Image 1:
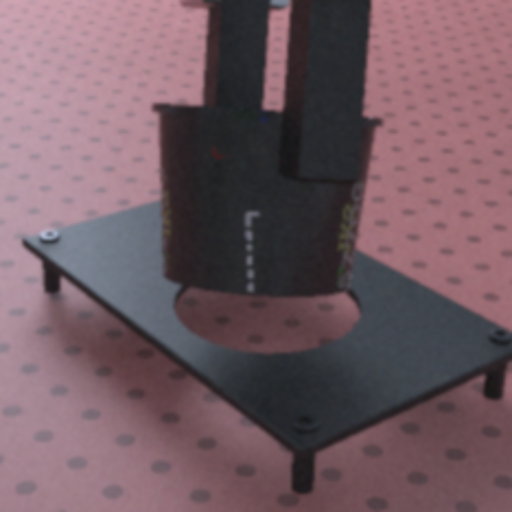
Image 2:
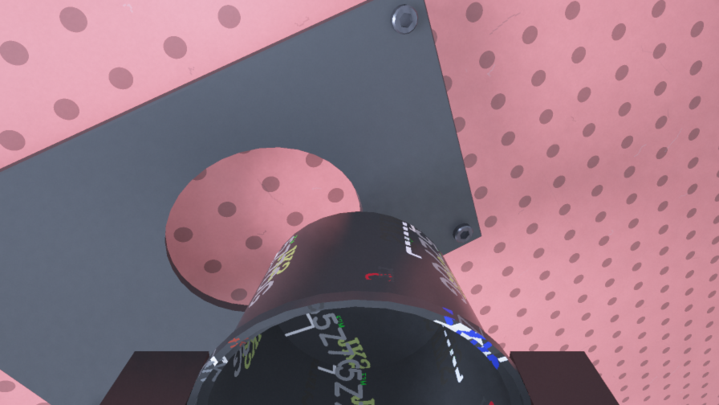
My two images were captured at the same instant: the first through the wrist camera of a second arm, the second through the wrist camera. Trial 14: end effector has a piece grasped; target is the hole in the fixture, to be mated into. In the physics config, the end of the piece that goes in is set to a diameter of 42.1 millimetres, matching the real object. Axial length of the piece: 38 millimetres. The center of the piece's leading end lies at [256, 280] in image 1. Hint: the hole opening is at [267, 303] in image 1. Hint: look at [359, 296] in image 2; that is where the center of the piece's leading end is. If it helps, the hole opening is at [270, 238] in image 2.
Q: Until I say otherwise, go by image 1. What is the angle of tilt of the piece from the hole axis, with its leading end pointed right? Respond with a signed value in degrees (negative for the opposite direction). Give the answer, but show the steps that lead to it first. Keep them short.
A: Leading end at [256, 280]
30 mm back along its center line: [265, 148]
If it were straight, that would be at [259, 157]
The difference has a component of 5.8 px right
At about 4.56 px/mm, that's 5.8 / 4.56 = 1.3 mm
Its tail end leans asin(1.3 / 30) = 2° that way, so its leading end points left
Answer: -2

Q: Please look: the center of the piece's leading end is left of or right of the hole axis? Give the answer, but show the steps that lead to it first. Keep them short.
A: Leading end at [256, 280], hole at [267, 303]
Gap along the axis ≈ 16.2 mm
Pushed straight in, it lands at [254, 342]
Its miss has a component of 11.4 px left
Scale that way ≈ 4.18 px/mm
Offset = 11.4 / 4.18 = 2.7 mm
Answer: left

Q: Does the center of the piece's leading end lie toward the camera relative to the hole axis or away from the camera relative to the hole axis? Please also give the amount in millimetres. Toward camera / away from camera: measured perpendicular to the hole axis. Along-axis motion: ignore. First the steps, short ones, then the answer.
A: Image 1: leading end at [256, 280], hole at [267, 303]
Image 2: leading end at [359, 296], hole at [270, 238]
Let g be the gap along the axis, d the offset away from image 1's camera, and s the offset to the right in image 1
s ≈ -2.7 mm
In image 1 it looks 5.1 mm out along the axis: 0.87 g + 0.49 d = 5.1
In image 2 it looks 15.9 mm across the axis (right is positive): -0.91 d + 0.42 s = 15.9
Solving: g = 16.4 mm, d = -18.7 mm
Answer: toward, 18.7 mm

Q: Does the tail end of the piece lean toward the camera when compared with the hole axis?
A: no

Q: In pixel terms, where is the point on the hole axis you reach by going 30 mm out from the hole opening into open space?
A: [270, 192]

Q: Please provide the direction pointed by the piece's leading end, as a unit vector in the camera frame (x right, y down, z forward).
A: [-0.07, 0.99, 0.10]

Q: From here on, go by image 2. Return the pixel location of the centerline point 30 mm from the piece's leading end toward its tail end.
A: [359, 400]

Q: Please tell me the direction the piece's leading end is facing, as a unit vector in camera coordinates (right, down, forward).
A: [0.00, -0.39, 0.92]

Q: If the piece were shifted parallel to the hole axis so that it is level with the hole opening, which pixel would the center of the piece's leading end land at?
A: [340, 254]
